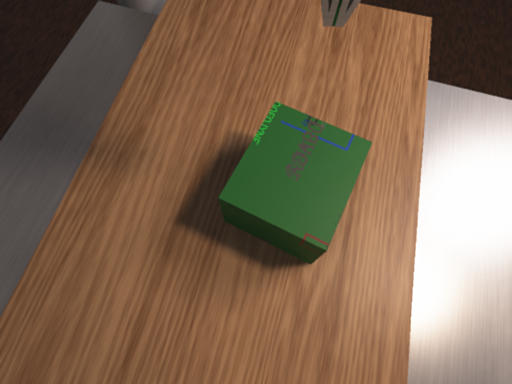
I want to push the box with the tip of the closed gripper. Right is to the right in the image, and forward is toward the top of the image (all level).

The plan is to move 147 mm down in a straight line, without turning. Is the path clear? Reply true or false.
false
